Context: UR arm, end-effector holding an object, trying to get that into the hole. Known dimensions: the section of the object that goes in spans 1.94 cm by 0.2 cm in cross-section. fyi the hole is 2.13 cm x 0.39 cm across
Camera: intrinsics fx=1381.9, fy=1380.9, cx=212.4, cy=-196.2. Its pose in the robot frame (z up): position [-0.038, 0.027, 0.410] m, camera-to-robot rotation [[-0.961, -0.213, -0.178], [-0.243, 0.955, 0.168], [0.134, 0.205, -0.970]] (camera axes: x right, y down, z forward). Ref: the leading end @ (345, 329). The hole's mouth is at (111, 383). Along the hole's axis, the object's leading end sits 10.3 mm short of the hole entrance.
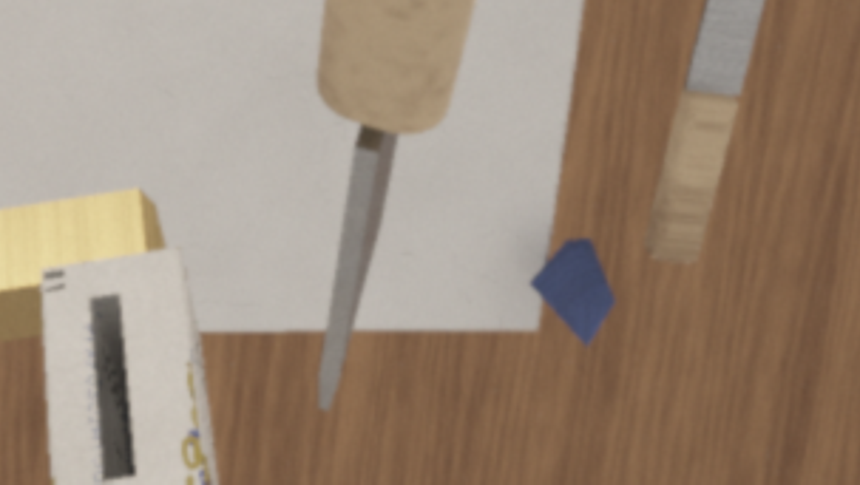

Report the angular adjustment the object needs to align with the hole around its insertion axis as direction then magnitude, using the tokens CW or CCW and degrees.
CCW 26
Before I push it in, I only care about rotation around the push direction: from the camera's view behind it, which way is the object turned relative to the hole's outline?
Clockwise
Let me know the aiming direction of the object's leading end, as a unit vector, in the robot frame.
[-0.27, 0.79, -0.55]
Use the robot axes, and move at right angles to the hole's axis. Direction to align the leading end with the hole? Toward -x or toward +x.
+x
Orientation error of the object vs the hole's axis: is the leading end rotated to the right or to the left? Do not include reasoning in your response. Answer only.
Left
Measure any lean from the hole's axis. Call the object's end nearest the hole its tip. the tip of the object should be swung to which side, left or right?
right
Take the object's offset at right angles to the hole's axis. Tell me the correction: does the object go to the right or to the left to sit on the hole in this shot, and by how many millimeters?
To the left, 28 millimeters
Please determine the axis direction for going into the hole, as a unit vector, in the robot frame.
[-0.33, 0.72, -0.62]
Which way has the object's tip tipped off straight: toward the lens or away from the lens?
Toward the lens, by 5°.
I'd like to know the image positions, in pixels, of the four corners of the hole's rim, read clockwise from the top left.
(89, 297), (120, 292), (136, 476), (102, 481)
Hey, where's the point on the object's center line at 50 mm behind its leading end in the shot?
(388, 87)
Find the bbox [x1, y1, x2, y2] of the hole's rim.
[89, 292, 136, 481]
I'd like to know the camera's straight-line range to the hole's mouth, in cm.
18.0 cm
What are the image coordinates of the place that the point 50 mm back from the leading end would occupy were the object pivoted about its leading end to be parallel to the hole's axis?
(353, 135)
